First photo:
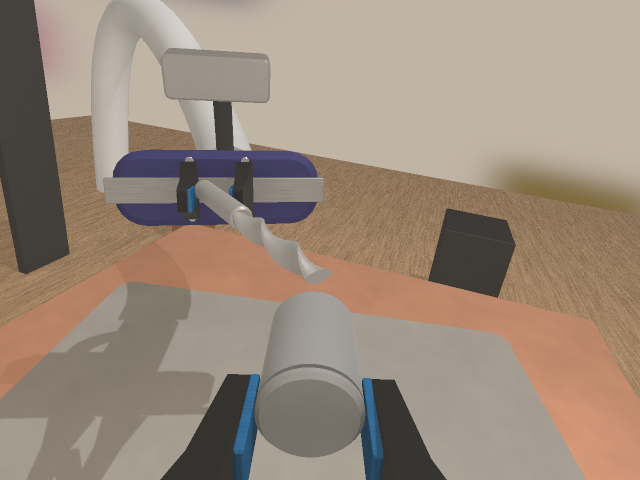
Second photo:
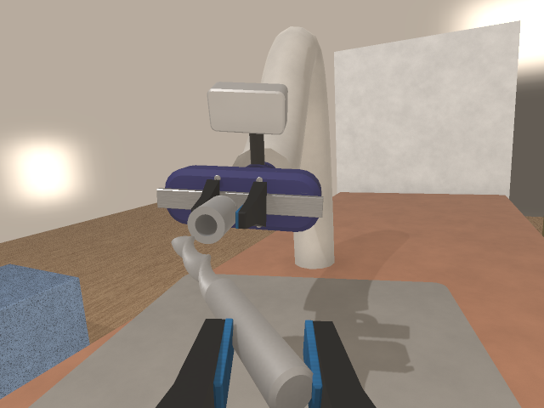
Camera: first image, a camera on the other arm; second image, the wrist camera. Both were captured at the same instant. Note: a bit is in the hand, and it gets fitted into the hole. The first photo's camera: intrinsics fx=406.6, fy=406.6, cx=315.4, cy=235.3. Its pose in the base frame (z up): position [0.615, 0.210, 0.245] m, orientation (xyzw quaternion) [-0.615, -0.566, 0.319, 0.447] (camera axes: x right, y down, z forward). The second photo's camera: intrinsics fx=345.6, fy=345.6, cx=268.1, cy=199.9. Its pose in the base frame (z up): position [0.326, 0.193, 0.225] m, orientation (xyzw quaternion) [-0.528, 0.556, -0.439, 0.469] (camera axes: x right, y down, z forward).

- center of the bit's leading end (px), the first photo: [319, 276]
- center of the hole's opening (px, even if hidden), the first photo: [312, 327]
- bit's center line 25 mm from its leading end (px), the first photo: [283, 249]
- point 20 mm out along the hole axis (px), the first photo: [314, 292]
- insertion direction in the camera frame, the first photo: [-0.01, 0.36, -0.93]
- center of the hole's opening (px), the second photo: [206, 225]
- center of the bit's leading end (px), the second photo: [182, 241]
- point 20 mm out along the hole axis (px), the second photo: [193, 236]
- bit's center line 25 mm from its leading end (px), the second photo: [194, 257]
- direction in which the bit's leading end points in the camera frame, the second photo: [-0.43, -0.18, 0.89]
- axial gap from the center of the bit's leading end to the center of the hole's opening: 29.9 mm
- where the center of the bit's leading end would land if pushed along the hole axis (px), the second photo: [203, 224]
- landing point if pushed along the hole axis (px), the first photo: [318, 325]
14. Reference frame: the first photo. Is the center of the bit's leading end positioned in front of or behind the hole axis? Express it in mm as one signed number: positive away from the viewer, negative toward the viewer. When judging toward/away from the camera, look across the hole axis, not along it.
-0.7
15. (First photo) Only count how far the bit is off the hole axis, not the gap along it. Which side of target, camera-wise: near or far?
Near.
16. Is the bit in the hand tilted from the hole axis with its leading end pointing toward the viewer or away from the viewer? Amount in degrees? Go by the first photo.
3° away
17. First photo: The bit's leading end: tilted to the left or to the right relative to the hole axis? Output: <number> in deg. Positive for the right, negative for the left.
+35
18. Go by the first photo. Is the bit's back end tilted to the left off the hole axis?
yes
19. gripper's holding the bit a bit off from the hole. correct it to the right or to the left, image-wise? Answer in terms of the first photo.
to the left
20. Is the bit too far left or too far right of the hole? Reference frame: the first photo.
right
